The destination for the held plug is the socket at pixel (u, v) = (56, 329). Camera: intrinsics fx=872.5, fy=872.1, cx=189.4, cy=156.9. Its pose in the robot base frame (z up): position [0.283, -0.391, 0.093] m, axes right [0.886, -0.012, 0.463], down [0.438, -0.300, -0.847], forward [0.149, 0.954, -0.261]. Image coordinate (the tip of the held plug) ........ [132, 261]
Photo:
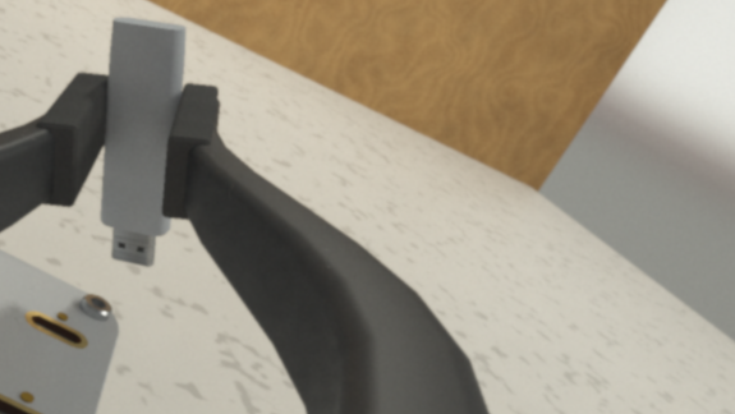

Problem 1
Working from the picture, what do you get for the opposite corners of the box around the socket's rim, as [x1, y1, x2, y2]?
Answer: [31, 315, 81, 344]
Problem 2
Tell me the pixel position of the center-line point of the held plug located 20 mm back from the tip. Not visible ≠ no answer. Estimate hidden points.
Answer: [139, 159]
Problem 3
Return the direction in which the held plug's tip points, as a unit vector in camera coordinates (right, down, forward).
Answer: [-0.09, 0.94, 0.34]
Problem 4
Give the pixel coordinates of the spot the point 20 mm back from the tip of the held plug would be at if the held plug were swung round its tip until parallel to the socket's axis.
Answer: [182, 169]
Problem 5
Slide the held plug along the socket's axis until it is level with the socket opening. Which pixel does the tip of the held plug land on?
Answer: [114, 293]
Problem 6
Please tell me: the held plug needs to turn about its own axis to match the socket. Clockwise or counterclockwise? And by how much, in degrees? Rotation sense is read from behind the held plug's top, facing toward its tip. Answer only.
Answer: 13.0 degrees counterclockwise
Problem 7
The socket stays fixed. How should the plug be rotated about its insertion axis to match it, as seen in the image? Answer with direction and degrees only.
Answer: counterclockwise 13.0 degrees
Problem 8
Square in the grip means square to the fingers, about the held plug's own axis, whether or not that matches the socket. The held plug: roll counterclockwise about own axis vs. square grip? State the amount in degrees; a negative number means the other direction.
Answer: -13.3
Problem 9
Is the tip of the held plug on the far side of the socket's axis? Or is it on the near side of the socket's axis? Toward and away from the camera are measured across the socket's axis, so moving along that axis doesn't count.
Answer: far side
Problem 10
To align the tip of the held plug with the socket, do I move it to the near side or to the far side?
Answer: near side
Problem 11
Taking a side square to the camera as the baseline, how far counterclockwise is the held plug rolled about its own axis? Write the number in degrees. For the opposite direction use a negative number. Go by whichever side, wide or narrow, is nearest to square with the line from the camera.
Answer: -18.9
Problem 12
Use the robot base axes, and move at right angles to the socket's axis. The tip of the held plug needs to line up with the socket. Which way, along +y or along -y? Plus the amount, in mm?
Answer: 21 mm -y
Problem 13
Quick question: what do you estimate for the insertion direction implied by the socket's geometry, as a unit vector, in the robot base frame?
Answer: [0.00, 0.00, -1.00]
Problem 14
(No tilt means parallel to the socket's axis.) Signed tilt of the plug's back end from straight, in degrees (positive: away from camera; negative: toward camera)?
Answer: -5.6°
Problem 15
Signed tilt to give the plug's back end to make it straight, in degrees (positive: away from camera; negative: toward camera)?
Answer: +5.6°
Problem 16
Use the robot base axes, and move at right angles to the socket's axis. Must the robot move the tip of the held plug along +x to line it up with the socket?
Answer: no
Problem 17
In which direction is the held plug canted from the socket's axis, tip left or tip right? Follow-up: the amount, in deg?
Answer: 22.1 degrees right
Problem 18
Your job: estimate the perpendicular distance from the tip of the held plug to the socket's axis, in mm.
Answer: 23
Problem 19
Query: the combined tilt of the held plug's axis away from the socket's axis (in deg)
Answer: 22.7
